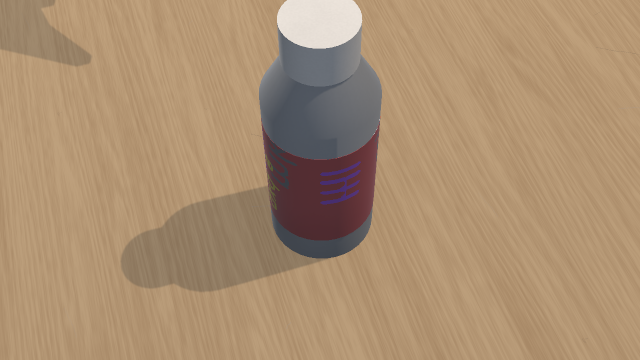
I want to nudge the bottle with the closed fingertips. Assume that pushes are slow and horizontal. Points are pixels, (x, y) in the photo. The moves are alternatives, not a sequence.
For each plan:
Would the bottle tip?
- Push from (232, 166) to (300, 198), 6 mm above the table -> No
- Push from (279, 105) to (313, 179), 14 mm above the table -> No
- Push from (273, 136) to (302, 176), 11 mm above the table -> No
